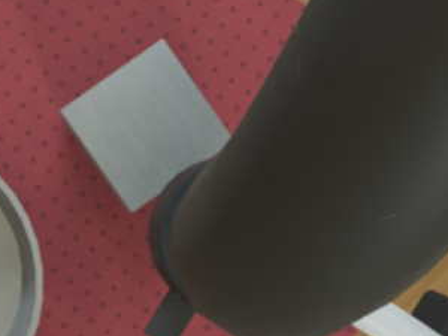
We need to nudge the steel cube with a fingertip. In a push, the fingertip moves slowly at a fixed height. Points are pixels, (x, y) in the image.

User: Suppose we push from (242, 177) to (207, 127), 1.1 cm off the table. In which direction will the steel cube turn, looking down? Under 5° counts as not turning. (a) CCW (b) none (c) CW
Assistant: a
